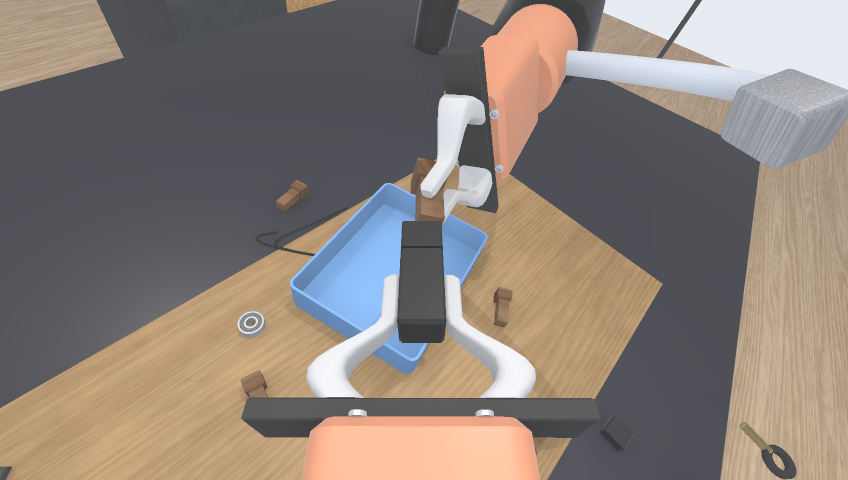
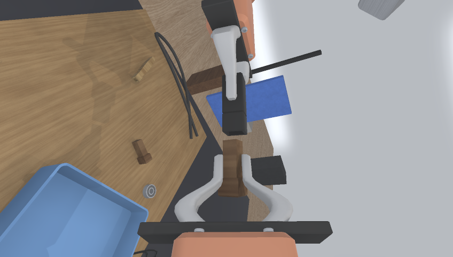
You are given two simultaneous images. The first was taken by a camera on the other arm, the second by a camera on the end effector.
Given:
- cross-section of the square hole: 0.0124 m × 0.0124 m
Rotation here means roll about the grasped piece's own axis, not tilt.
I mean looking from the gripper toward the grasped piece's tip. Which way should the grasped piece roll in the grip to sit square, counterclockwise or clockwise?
clockwise
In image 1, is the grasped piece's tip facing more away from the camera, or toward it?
toward
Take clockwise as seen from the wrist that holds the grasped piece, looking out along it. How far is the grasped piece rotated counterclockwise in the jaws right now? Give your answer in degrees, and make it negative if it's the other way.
27
